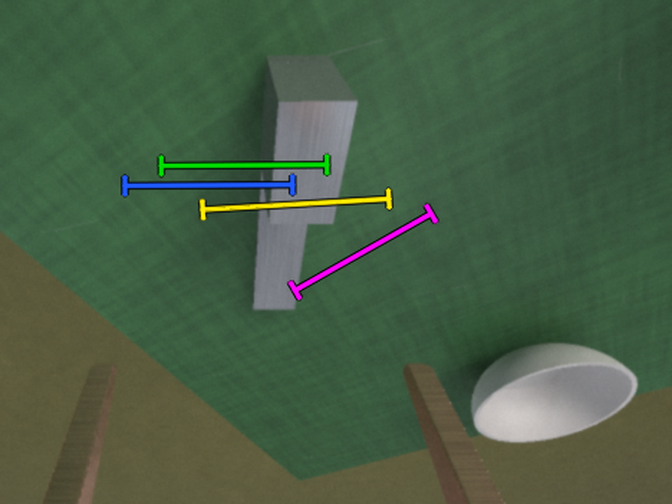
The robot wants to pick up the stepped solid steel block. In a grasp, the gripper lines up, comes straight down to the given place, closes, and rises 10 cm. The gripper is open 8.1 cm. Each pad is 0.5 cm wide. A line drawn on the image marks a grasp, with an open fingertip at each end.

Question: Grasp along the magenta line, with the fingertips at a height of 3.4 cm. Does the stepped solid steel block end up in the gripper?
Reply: No
